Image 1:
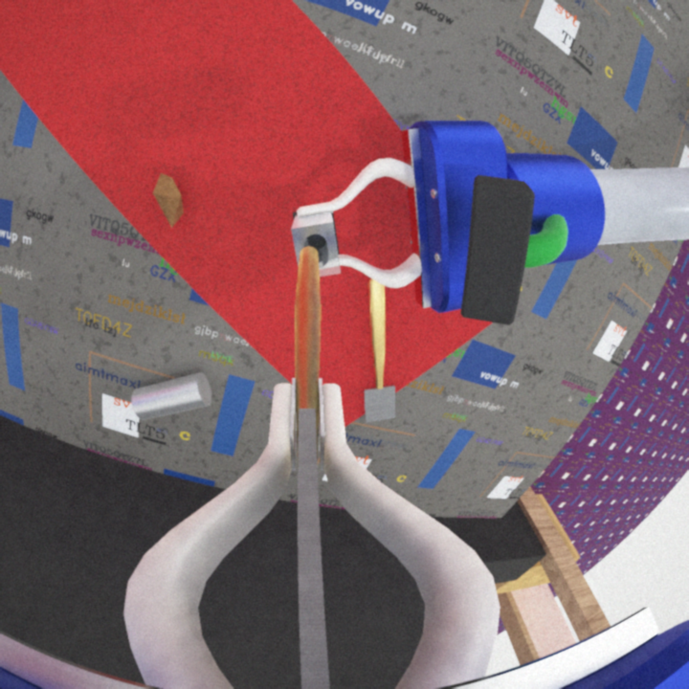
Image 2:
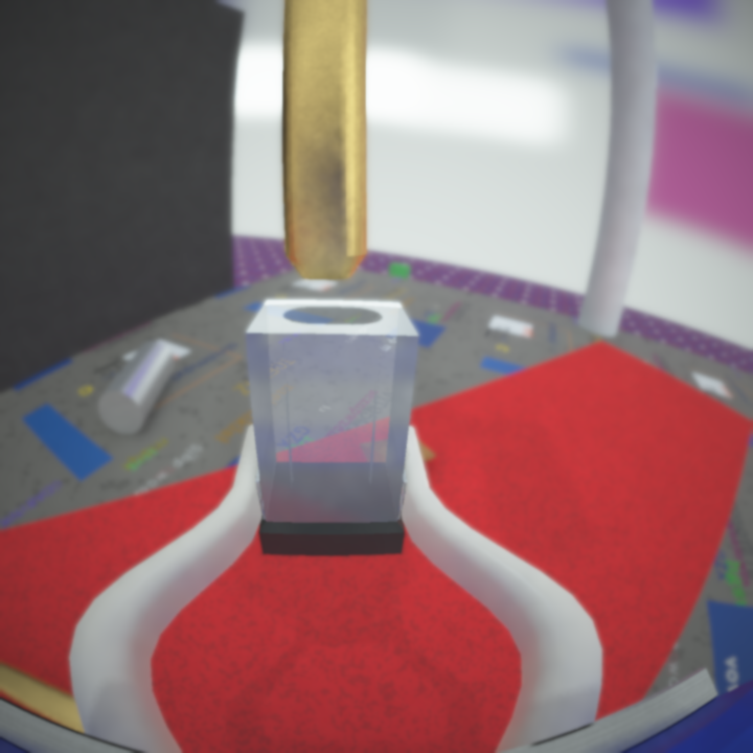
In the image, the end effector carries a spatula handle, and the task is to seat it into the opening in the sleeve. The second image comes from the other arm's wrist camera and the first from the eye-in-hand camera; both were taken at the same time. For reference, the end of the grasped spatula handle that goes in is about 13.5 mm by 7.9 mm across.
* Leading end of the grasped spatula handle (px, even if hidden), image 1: (308, 258)
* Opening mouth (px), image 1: (316, 251)
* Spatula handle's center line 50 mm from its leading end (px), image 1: (307, 311)
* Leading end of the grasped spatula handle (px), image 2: (326, 277)
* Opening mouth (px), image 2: (332, 314)
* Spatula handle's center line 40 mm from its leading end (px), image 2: (324, 41)
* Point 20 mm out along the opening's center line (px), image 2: (337, 187)
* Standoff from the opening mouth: 5.4 mm
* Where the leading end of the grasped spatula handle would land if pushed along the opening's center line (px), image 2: (325, 308)
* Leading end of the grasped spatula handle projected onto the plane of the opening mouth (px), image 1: (309, 255)
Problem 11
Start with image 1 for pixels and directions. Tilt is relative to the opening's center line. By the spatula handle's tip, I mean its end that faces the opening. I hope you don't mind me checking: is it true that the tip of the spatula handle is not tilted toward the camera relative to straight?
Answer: No
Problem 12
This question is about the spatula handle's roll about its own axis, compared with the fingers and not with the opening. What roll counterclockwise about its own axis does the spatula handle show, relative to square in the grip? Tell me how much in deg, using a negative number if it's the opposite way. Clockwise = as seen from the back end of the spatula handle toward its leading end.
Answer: 0
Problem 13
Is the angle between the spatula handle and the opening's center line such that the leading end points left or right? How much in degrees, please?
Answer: Left, 1°
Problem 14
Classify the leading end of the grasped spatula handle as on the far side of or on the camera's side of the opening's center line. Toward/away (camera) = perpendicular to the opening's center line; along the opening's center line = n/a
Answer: Far side
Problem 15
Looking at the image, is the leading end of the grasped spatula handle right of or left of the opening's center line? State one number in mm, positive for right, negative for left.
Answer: -3.2
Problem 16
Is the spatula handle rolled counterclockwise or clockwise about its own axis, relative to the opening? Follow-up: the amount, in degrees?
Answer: Clockwise, 11°
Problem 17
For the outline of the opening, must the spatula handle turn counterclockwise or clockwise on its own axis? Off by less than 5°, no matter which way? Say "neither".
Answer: Counterclockwise
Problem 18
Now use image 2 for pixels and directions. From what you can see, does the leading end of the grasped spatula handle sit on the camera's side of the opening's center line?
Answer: No
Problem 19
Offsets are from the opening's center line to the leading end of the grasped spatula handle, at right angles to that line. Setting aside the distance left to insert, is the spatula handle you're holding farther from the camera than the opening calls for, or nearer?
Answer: Farther
